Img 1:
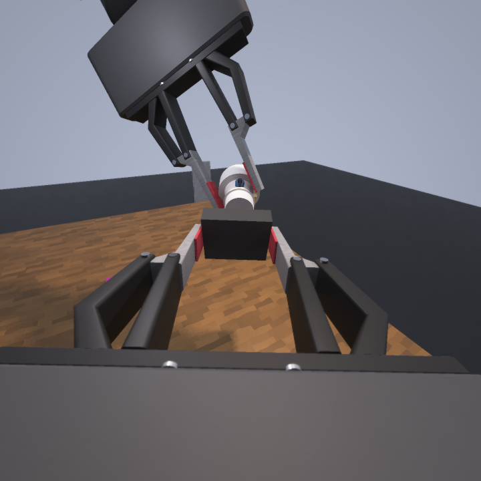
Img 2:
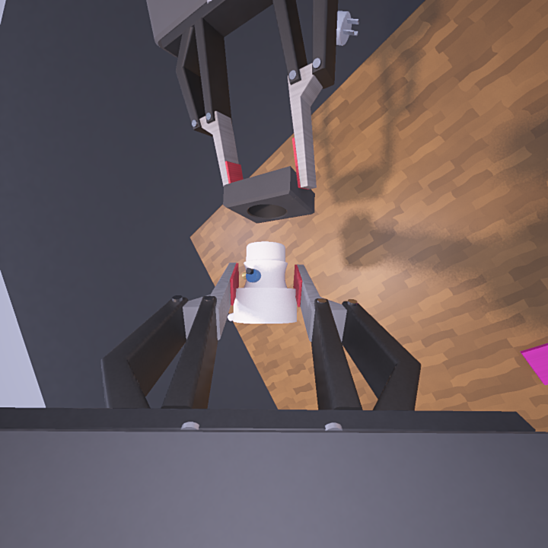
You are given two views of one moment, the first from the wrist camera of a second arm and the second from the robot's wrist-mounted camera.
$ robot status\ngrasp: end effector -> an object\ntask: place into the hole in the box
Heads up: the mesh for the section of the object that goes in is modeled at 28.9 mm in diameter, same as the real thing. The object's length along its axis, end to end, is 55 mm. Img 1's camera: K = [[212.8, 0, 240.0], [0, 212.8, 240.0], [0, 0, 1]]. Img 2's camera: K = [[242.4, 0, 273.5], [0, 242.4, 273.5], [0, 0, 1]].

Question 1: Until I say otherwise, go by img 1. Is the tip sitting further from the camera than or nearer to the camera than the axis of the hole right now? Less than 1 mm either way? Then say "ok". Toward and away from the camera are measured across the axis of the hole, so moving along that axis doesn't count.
Nearer
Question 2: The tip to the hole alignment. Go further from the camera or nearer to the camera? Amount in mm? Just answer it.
Further, 2.3 mm
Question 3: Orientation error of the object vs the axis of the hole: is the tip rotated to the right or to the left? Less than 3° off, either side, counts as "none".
none
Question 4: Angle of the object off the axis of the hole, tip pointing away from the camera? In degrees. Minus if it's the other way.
0
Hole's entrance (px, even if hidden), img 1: [240, 229]
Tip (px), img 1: [239, 209]
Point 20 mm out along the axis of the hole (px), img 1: [240, 216]
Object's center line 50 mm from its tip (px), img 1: [239, 185]
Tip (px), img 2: [266, 246]
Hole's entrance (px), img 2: [267, 212]
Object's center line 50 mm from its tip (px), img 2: [265, 314]
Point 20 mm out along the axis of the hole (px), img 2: [266, 237]
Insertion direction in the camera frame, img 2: [0.02, -0.99, 0.11]
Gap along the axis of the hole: 27.2 mm
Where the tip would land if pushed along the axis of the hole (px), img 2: [267, 211]
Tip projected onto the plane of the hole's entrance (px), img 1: [238, 227]
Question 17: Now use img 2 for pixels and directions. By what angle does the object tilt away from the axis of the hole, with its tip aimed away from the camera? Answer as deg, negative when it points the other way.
0
